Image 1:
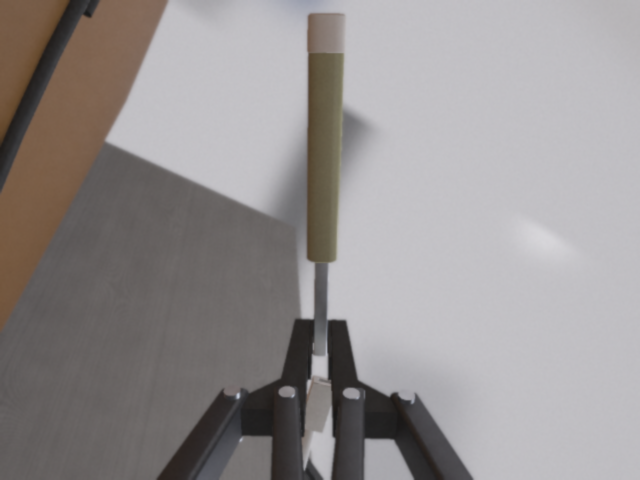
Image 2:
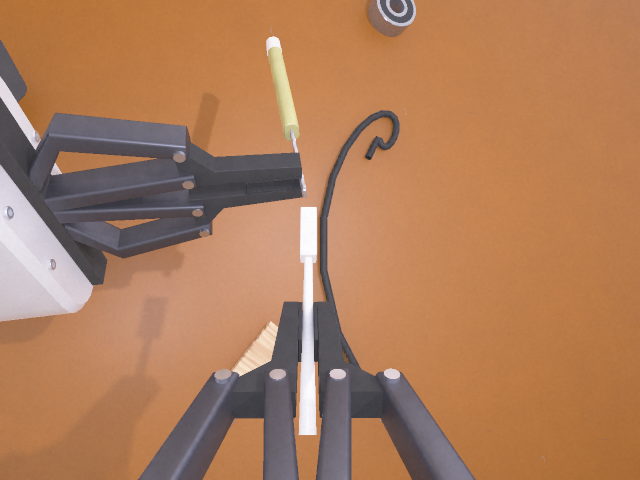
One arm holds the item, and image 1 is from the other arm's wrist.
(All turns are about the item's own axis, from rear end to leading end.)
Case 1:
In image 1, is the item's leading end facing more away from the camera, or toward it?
Toward
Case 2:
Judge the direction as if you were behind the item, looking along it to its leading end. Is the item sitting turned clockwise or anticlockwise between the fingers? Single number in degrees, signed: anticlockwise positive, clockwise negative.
0
